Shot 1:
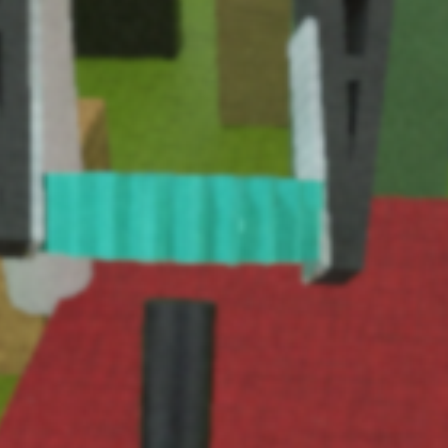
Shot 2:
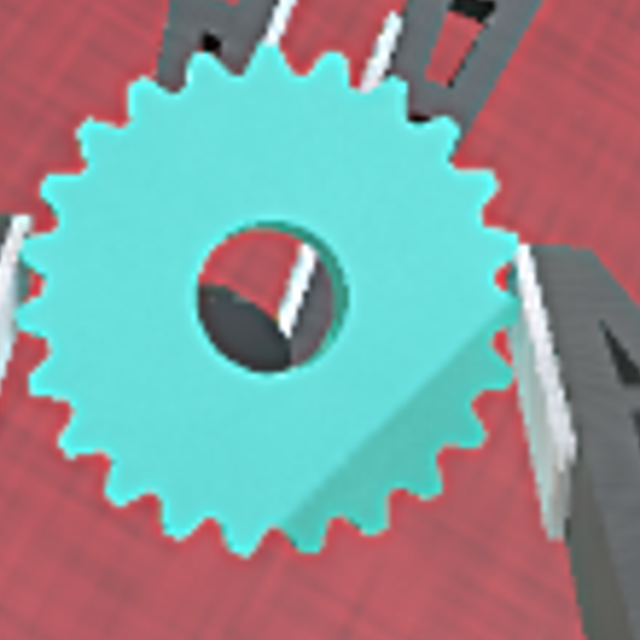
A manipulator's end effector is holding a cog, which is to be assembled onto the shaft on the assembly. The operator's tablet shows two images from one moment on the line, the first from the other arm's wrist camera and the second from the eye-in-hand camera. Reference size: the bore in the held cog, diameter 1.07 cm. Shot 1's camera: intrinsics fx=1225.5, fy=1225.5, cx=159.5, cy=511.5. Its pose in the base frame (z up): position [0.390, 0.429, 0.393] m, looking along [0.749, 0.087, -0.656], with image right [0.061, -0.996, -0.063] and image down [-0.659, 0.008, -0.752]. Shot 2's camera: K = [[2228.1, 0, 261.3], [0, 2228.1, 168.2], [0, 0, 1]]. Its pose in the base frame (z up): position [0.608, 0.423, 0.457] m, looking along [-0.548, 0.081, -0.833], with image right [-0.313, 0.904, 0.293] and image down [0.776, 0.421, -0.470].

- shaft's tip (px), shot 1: [179, 301]
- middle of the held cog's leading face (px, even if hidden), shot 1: [176, 253]
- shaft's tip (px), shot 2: [227, 361]
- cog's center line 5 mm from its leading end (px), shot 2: [267, 299]
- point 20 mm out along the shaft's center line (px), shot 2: [243, 358]
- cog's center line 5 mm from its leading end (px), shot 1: [177, 212]
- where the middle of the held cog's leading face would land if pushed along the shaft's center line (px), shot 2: [256, 305]
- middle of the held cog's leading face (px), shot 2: [262, 302]
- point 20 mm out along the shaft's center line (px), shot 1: [184, 139]

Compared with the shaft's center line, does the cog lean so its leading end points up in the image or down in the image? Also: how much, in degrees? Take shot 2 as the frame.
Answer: 0°
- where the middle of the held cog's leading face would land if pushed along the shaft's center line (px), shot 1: [175, 304]
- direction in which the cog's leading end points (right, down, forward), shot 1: [-0.03, 0.97, 0.26]

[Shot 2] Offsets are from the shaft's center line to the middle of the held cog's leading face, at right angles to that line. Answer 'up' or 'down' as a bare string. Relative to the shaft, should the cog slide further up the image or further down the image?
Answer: down

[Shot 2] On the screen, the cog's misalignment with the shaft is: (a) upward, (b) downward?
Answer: (a) upward

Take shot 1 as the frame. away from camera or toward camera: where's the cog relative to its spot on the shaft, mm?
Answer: toward camera, 4.8 mm

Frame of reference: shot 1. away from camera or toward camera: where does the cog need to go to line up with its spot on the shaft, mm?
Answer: away from camera, 4.8 mm
